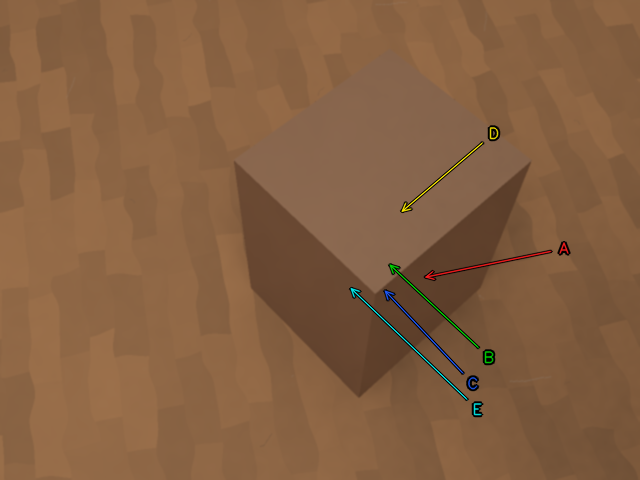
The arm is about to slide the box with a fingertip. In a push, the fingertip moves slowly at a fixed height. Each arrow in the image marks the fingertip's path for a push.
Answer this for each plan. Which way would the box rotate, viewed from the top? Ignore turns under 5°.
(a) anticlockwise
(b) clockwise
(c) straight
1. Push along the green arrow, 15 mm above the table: a
